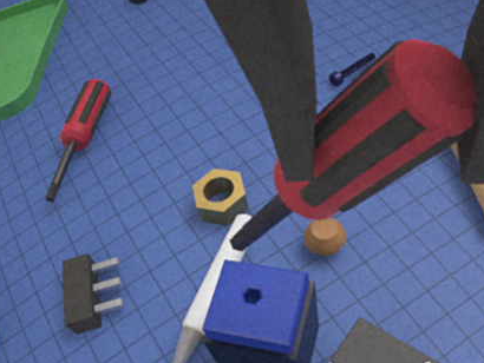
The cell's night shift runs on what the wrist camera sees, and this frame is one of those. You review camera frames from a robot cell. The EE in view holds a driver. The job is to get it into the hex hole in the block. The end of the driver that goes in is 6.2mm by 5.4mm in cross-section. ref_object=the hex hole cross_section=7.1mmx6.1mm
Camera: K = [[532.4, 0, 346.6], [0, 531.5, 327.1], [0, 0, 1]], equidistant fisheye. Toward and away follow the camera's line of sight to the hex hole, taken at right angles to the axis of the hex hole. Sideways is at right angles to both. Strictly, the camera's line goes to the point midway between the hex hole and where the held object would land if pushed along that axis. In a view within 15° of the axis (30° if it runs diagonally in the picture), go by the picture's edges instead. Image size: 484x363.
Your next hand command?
Tilt the driver's rear end 27° left and 21° to the far side, pivoting on its tip. Twist it 11° clockwise, as seen from its rear end. Shift the driver 0.9 mm left and 1.3 mm to the near side. Then slide it straight in.
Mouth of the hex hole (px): [252, 295]
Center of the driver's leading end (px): [237, 243]
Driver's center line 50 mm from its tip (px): [320, 174]
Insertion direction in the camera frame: [-0.01, 0.38, 0.92]
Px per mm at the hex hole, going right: 2.7
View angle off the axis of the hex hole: 28°
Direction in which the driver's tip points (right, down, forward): [-0.55, 0.19, 0.81]
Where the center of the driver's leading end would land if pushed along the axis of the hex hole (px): [253, 291]
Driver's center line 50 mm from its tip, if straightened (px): [203, 132]
